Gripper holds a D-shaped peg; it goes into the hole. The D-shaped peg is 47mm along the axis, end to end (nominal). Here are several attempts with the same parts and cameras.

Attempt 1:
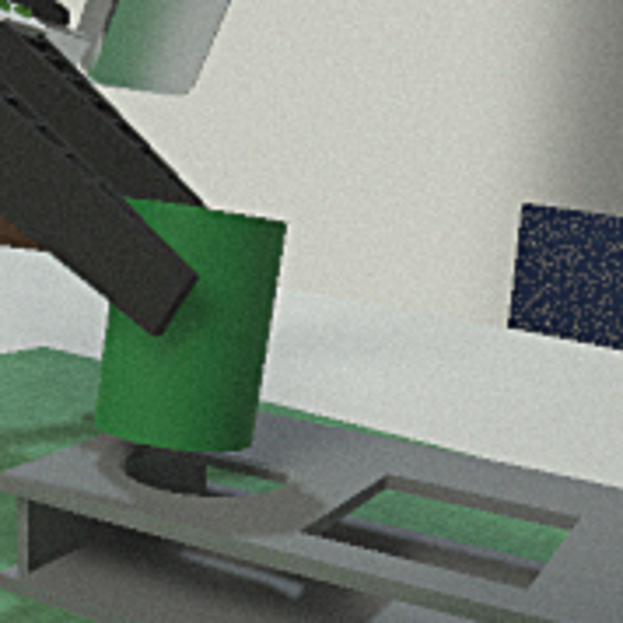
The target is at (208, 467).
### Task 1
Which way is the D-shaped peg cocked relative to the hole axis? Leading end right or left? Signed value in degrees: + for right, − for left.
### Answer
-5

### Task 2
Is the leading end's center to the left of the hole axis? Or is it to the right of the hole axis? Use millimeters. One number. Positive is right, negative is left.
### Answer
-7.7

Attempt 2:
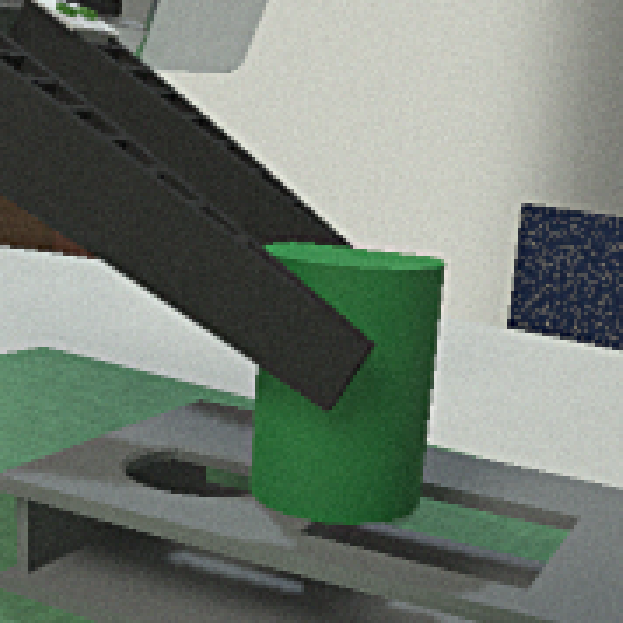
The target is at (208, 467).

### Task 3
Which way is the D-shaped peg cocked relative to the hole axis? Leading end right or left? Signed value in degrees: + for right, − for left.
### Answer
+1

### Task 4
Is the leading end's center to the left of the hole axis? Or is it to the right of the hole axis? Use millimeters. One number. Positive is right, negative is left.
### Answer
+25.9

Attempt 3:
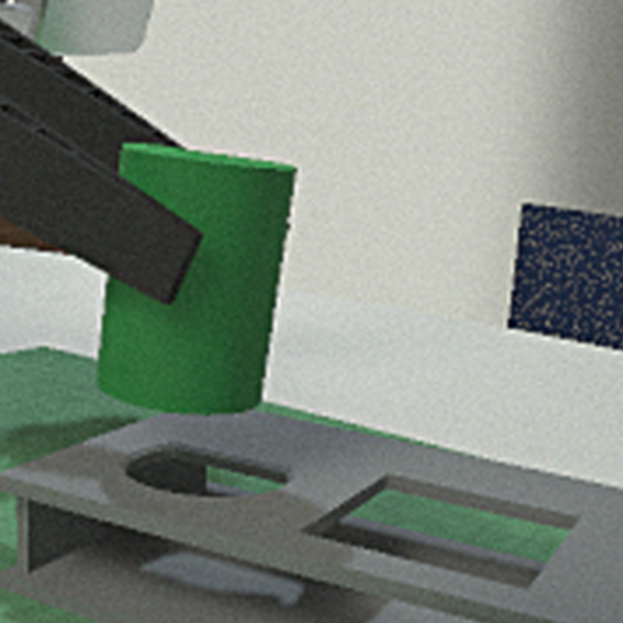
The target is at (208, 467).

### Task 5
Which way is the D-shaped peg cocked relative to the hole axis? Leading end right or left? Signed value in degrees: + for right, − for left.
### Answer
-4

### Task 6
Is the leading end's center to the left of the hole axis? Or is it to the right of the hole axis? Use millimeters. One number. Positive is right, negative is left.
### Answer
-6.7

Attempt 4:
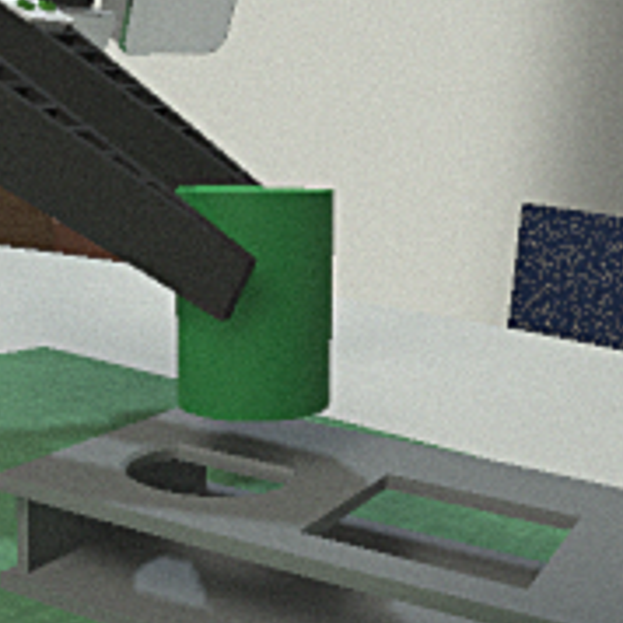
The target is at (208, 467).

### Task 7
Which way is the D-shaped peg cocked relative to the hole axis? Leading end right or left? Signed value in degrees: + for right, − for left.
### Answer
+4

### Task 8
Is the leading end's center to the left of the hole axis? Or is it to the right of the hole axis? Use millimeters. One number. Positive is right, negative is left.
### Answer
+8.9

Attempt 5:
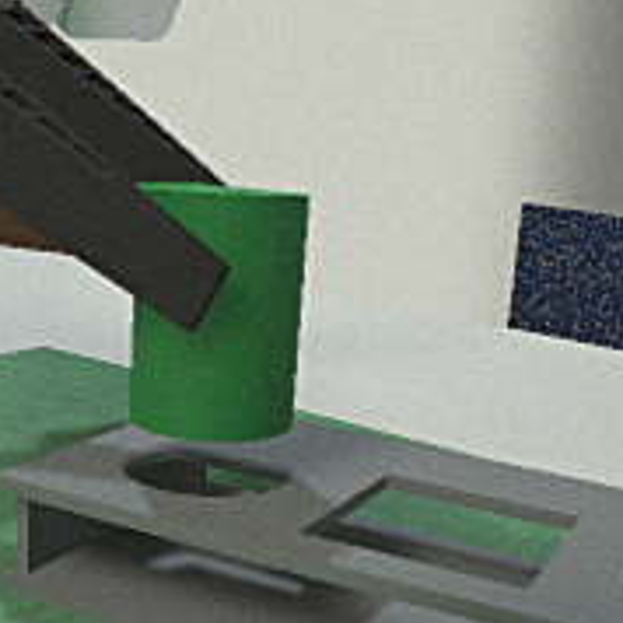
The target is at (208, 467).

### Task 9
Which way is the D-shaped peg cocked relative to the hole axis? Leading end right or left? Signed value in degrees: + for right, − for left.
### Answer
0

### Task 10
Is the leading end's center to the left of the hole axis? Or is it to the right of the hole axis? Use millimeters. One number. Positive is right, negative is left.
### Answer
0.0

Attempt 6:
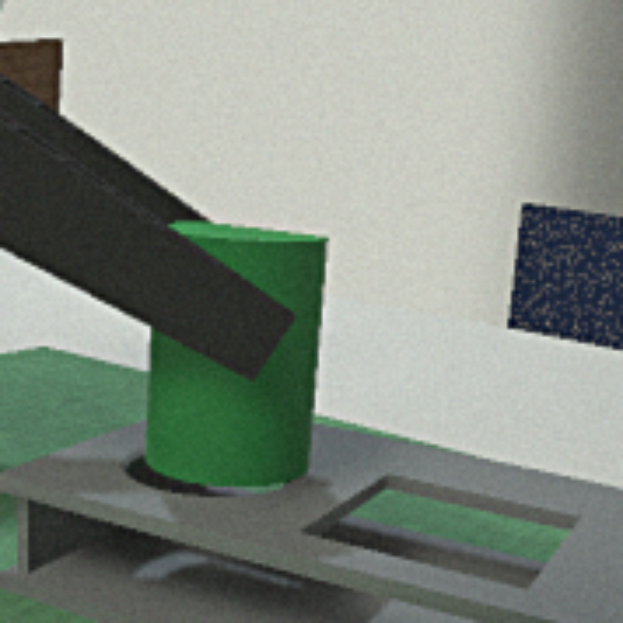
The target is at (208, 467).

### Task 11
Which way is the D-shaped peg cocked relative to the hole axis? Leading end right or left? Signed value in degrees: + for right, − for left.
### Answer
0

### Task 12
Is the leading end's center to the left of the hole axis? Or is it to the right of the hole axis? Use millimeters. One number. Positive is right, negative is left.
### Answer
+3.9

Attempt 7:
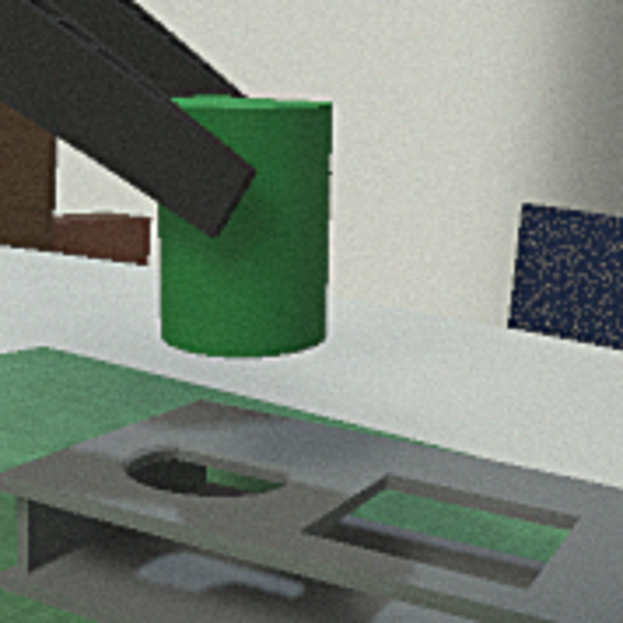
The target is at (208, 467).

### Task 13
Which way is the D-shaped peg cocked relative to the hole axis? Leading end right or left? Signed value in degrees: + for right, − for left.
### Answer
+4

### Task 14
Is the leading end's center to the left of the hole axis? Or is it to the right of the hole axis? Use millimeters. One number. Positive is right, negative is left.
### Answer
+5.6

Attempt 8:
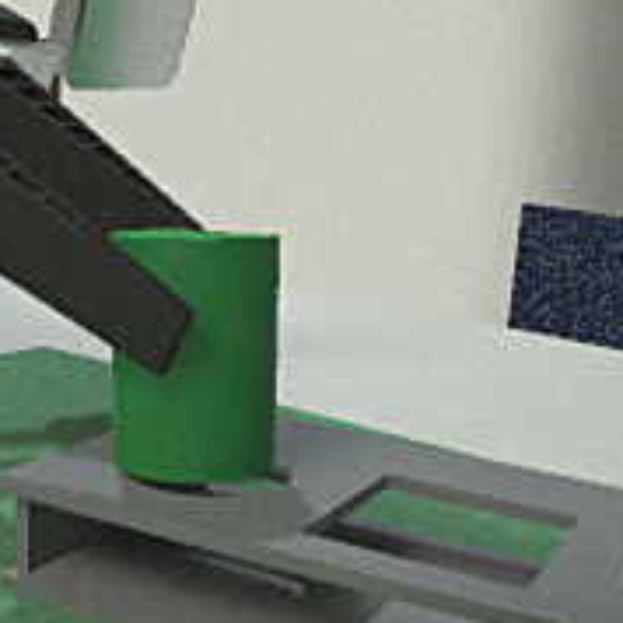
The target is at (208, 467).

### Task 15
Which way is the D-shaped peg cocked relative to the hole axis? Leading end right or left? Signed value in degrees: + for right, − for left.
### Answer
+3

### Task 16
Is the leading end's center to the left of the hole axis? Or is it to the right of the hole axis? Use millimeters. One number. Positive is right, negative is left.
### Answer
-2.9
